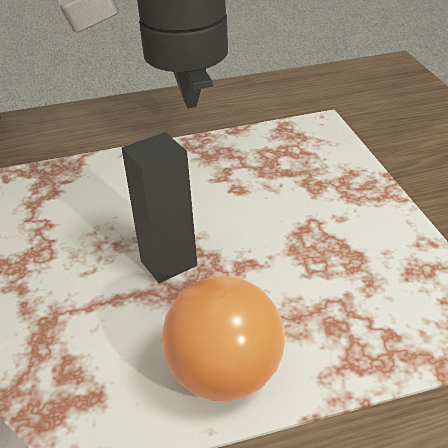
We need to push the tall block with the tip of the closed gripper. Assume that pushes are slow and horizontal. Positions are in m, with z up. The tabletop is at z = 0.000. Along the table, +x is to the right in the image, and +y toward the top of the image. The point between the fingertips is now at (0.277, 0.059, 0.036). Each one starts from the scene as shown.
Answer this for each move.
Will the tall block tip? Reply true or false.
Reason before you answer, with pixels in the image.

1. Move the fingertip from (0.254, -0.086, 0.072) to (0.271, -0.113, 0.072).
Center of mass: (162, 210)
Path: (145, 159) to (166, 180)
The push is 0.072 m up, and the edge of the base is 0.015 m past the center of mass.
Tipping takes table friction over about 0.2, and most tables have more.
Answer: true

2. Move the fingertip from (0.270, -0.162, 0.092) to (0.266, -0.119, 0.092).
Center of mass: (162, 210)
Path: (156, 201) to (155, 161)
The push is 0.092 m up, and the edge of the base is 0.017 m past the center of mass.
Tipping takes table friction over about 0.2, and most tables have more.
Answer: true
